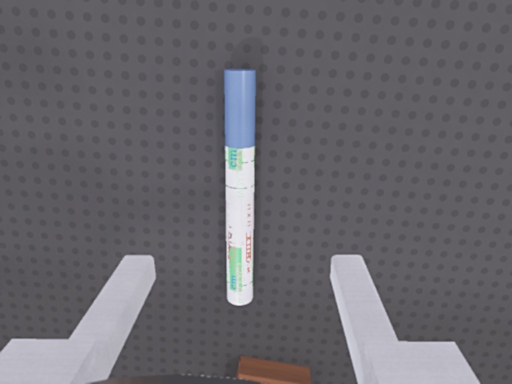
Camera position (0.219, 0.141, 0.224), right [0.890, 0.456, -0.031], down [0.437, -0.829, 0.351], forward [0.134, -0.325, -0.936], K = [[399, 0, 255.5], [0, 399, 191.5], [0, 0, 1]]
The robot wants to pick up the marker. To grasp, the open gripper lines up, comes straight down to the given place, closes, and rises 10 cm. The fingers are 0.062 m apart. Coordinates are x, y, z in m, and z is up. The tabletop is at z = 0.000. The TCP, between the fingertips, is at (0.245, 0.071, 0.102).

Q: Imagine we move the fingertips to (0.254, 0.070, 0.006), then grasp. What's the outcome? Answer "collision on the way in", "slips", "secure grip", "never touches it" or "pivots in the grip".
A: secure grip

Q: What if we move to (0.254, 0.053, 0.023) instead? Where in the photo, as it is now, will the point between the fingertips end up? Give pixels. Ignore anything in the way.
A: (250, 225)

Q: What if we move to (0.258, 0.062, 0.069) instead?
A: (263, 255)

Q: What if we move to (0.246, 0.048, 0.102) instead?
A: (216, 316)

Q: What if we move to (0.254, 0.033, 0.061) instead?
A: (229, 290)
